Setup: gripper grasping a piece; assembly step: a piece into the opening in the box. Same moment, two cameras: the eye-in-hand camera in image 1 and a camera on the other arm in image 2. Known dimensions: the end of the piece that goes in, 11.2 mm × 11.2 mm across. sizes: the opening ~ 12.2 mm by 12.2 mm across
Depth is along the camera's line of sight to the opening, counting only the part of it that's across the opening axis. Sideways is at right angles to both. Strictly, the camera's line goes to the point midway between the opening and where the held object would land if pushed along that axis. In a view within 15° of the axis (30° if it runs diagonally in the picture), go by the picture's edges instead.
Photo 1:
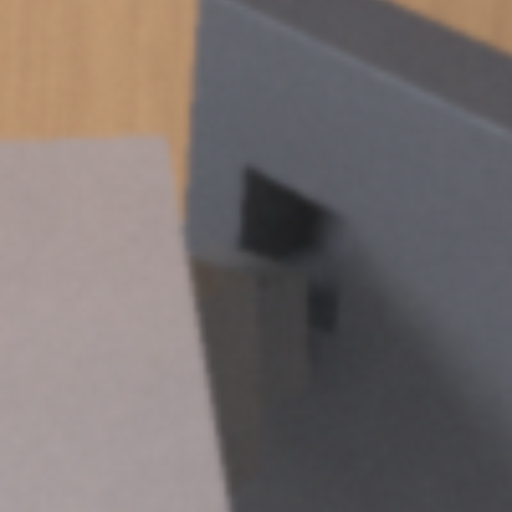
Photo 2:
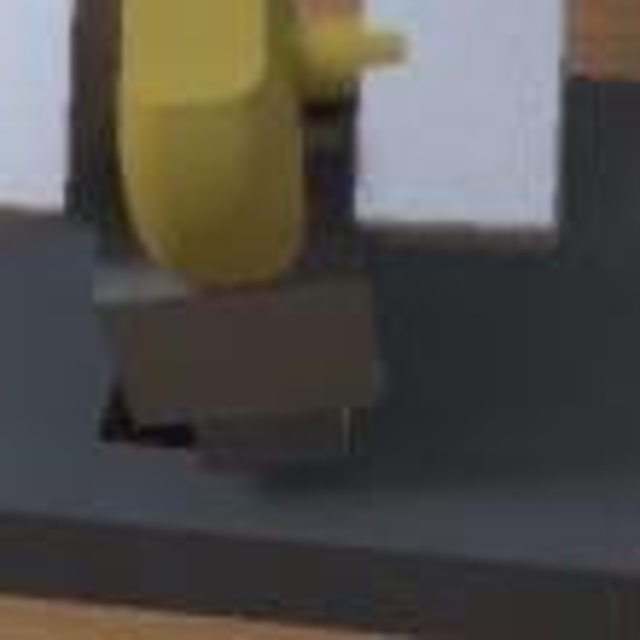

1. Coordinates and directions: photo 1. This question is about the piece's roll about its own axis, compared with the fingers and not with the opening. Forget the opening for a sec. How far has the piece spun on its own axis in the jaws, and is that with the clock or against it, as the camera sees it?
7 degrees against the clock
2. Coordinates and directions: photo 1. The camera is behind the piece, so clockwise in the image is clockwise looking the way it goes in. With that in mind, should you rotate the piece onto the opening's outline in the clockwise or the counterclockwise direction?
Rotate it in the clockwise direction.
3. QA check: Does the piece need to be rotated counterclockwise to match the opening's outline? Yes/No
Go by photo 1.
No
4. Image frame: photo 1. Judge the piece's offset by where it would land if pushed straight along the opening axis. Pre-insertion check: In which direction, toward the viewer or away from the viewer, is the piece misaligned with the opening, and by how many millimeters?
Away from the viewer, 6.5 mm
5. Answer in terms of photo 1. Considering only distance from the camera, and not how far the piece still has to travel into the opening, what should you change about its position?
Move it closer to the camera
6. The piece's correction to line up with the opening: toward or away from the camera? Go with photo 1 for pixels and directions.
Toward
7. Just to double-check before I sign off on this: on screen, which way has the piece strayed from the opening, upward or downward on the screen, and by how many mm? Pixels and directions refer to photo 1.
Downward, 3.8 mm
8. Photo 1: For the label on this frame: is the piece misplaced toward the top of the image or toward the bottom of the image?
Bottom
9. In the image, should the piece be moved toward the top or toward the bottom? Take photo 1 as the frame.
Top
